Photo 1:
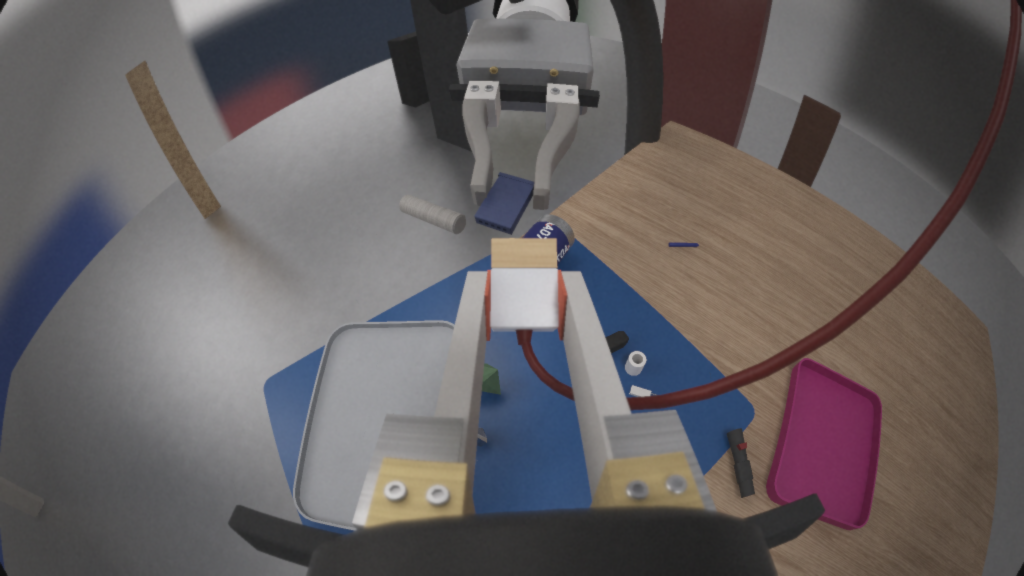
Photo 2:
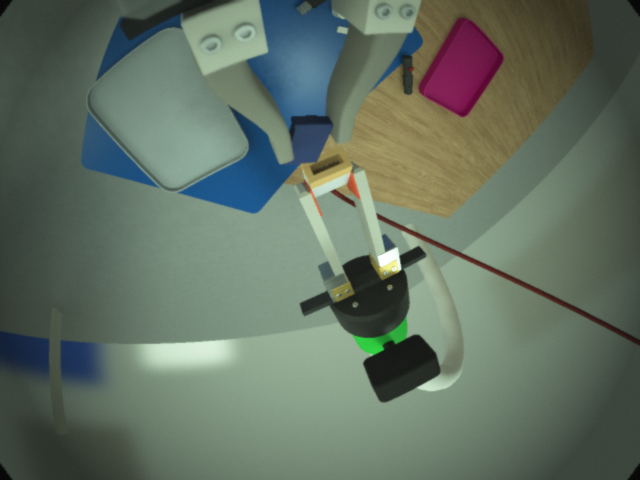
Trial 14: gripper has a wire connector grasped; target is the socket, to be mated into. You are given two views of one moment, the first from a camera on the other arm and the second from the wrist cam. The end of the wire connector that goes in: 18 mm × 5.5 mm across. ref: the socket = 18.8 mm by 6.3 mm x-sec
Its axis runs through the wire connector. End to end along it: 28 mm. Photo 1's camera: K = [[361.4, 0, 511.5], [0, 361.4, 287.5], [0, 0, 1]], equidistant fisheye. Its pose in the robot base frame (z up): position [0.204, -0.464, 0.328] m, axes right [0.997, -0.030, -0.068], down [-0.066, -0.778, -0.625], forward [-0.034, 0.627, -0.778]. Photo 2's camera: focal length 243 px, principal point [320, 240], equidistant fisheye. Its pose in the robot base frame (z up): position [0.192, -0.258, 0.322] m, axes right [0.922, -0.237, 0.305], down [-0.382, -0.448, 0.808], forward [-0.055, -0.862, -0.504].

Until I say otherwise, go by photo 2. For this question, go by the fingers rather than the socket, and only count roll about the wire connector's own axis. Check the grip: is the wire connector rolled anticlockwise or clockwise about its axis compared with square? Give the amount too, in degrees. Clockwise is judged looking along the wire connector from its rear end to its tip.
clockwise, 3 degrees

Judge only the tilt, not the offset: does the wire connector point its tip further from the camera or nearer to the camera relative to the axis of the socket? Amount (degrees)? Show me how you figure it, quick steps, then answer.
Tip at [299, 160]
20 mm back along its center line: [309, 132]
If it were straight, that would be at [295, 143]
The difference has a component of 10.7 px further from the camera
At about 1.89 px/mm, that's 10.7 / 1.89 = 5.7 mm
Its rear end leans asin(5.7 / 20) = 17° that way, so its tip points nearer to the camera
So: nearer, 17 degrees

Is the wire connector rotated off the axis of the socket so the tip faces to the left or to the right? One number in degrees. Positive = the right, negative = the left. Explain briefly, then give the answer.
Tip at [299, 160]
20 mm back along its center line: [309, 132]
If it were straight, that would be at [295, 143]
The difference has a component of 15.3 px to the right
At about 2.2 px/mm, that's 15.3 / 2.2 = 7.0 mm
Its rear end leans asin(7.0 / 20) = 20° that way, so its tip points to the left
So: -20

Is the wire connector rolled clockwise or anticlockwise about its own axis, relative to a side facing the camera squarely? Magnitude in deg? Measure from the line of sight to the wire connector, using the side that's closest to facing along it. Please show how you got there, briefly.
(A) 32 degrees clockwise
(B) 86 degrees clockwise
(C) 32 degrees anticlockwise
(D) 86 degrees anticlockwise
Across its tip, its midline runs from [283, 161] to [315, 158]
Square to the camera, that would run from [283, 154] to [315, 165]
So it's rolled about 32° anticlockwise
So: C

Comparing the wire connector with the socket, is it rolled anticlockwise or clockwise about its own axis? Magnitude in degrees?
clockwise, 8 degrees

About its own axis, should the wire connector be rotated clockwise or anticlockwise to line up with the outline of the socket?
anticlockwise

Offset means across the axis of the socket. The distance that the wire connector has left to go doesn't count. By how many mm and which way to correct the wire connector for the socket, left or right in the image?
14.2 mm right

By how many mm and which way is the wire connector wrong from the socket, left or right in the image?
14.2 mm left
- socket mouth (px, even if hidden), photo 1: [523, 243]
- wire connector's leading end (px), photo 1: [492, 225]
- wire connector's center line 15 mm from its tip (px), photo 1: [507, 200]
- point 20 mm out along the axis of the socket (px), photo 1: [523, 201]
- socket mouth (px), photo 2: [326, 164]
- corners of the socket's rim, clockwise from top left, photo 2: [309, 166], [339, 153], [344, 162], [313, 175]
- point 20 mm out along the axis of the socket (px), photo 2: [326, 149]
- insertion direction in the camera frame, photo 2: [0.02, 0.06, 1.00]
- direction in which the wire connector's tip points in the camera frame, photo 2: [-0.29, 0.38, 0.88]
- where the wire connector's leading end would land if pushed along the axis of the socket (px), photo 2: [301, 166]
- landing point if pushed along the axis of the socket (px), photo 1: [492, 247]
